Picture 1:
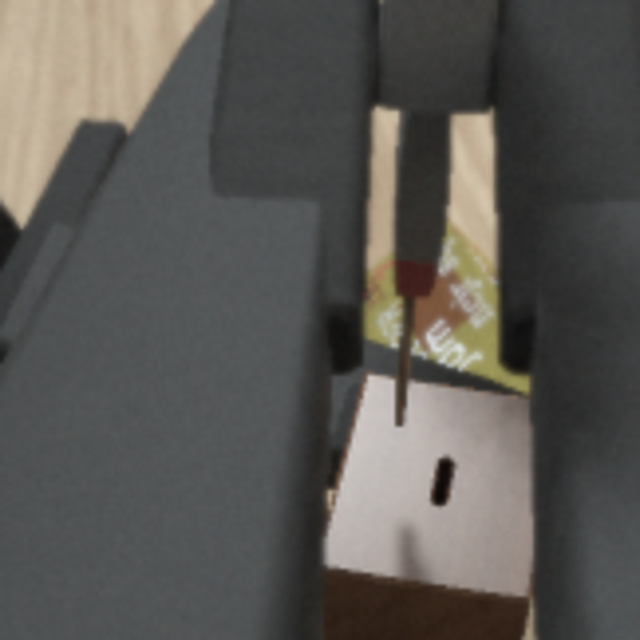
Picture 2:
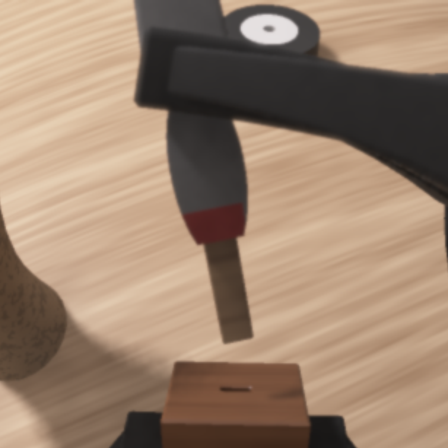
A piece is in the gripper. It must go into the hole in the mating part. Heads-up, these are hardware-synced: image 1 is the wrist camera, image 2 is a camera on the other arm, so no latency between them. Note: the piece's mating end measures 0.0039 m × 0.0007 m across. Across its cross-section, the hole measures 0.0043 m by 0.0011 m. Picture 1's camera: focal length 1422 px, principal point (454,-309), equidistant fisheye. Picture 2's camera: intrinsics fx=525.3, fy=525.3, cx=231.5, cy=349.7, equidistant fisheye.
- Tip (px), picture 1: (399,408)
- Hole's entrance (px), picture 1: (442,481)
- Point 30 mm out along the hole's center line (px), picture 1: (465,219)
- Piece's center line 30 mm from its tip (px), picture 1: (433,48)
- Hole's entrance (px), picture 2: (236,388)
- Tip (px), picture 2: (238,340)
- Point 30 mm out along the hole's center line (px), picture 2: (240,162)
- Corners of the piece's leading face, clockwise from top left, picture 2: (222,342), (253,335), (254,338), (223,344)
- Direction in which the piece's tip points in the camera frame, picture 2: [0.17, 0.88, 0.45]
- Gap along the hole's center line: 9.1 mm
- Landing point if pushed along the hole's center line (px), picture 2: (236,402)
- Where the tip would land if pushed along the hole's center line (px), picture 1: (396,475)

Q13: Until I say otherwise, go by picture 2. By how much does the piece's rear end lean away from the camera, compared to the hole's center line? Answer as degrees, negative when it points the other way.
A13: +1

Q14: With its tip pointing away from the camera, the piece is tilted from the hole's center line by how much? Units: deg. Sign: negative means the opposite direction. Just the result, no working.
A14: -1

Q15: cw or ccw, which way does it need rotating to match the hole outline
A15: cw

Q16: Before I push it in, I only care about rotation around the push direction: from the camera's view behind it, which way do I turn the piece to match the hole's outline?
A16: Clockwise

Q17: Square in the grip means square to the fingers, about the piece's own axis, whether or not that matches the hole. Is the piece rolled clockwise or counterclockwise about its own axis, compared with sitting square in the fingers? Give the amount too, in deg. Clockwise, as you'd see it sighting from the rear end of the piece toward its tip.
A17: Counterclockwise, 1°

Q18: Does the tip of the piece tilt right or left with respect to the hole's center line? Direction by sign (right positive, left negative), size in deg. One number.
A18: +10

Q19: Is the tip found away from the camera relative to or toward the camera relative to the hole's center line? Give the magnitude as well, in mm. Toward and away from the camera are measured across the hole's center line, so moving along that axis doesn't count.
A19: Toward, 3.4 mm

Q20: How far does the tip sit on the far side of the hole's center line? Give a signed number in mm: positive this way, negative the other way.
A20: -3.4

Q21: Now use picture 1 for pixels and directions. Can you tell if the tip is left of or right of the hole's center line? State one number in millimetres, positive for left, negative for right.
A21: +3.4

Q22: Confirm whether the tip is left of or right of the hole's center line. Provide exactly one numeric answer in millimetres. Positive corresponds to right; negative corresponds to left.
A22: -3.4
